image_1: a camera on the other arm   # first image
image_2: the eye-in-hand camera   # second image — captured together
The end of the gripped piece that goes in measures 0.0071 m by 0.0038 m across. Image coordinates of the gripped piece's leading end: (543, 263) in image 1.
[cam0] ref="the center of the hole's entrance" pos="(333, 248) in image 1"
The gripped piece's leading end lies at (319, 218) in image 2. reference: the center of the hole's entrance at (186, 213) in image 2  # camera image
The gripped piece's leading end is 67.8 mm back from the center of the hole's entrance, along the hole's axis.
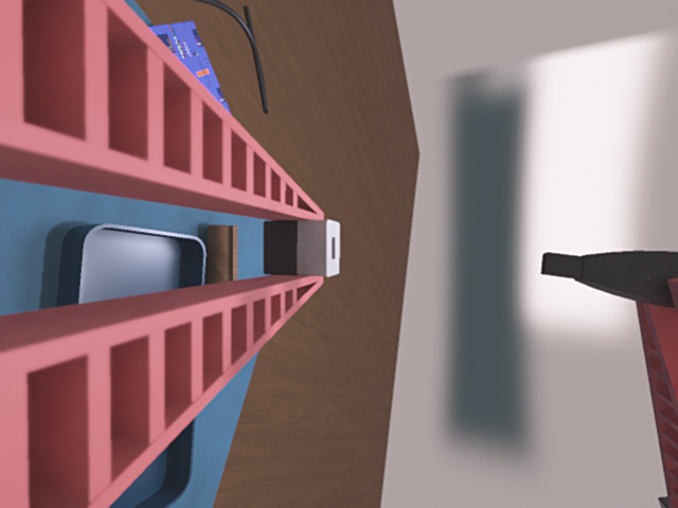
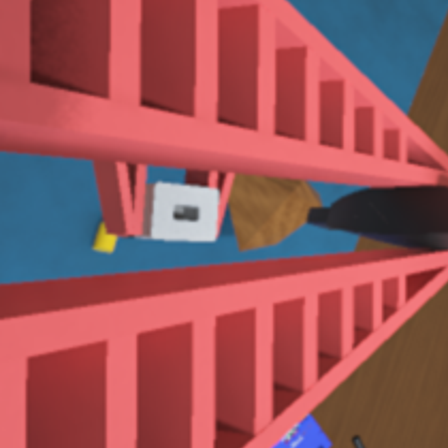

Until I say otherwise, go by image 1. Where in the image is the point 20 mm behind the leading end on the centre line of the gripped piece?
(619, 273)
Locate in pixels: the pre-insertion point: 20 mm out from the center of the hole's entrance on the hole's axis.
(389, 248)
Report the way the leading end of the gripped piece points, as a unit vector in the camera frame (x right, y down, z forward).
[-0.96, -0.14, 0.25]
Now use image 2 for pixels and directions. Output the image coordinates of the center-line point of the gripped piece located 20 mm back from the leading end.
(370, 219)
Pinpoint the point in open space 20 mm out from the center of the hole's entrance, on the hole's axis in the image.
(223, 213)
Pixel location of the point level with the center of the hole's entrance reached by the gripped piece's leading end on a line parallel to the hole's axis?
(172, 217)
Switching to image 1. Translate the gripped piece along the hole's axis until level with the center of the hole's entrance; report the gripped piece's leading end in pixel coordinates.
(334, 259)
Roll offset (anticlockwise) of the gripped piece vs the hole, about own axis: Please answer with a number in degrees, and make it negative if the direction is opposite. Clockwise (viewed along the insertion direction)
-11
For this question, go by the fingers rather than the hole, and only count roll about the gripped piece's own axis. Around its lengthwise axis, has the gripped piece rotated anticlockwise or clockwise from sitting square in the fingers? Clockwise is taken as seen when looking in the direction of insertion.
Clockwise
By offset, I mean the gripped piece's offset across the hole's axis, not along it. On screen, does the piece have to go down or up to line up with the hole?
Up
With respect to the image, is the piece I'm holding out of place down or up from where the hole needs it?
down
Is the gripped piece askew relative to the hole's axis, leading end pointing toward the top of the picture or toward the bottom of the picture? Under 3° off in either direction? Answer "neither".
Up
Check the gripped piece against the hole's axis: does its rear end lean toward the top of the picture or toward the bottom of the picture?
Down
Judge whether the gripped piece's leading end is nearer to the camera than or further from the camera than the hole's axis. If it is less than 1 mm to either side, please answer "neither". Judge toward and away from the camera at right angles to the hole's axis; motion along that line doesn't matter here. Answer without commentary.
Further
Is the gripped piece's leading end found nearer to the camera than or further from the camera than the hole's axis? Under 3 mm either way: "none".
none
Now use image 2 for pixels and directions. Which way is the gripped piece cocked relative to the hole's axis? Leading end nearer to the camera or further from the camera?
Further
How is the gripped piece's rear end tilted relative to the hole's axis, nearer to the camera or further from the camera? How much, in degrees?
Nearer, 7°
